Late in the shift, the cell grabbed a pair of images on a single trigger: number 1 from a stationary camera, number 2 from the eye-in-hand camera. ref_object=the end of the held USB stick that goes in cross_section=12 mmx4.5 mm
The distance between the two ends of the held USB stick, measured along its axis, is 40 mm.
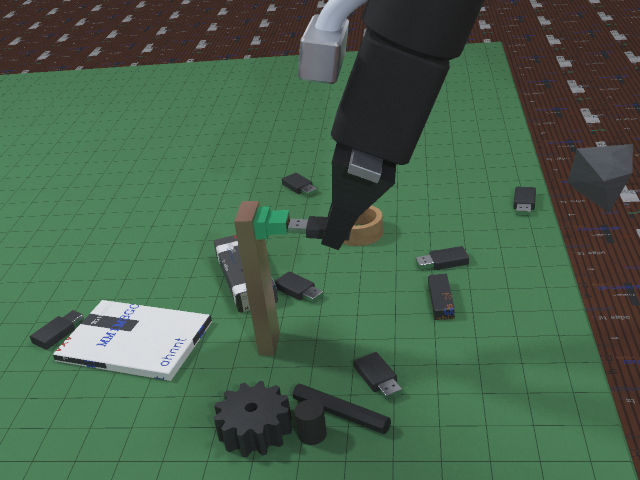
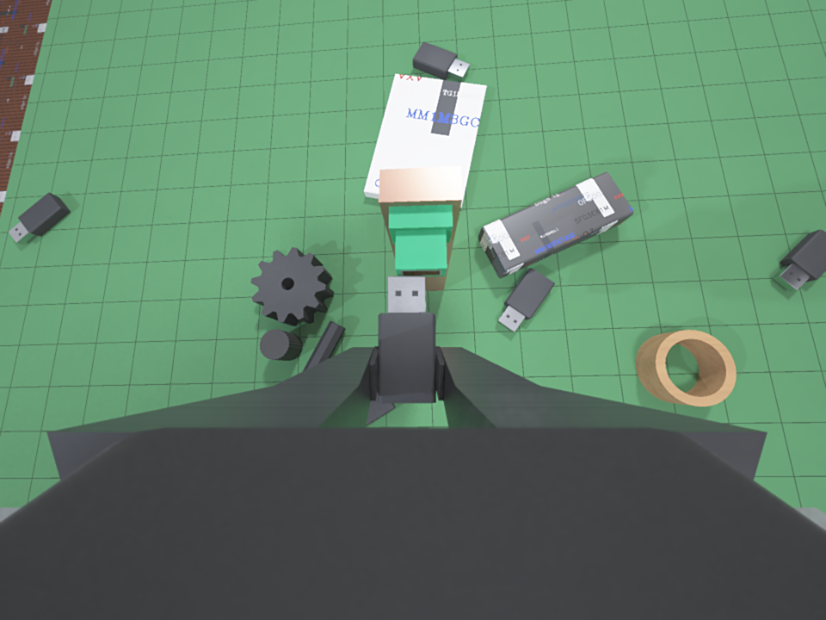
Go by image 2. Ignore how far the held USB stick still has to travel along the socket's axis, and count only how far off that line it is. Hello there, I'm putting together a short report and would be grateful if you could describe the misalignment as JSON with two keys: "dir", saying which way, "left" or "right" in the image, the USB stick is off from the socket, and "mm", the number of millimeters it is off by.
{"dir": "left", "mm": 4.8}
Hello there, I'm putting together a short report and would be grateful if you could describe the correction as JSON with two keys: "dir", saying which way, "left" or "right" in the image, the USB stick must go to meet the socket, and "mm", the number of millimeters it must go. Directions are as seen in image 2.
{"dir": "right", "mm": 4.8}
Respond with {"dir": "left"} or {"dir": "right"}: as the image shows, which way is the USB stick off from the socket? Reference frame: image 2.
{"dir": "left"}
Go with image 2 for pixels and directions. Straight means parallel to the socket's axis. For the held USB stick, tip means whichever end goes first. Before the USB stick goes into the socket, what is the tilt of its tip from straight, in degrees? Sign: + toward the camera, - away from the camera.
+6°
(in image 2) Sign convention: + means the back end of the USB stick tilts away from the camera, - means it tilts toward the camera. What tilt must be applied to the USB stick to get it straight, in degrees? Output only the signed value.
-6
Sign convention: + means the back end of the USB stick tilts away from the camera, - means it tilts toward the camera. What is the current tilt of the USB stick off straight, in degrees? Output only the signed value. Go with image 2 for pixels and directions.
+6
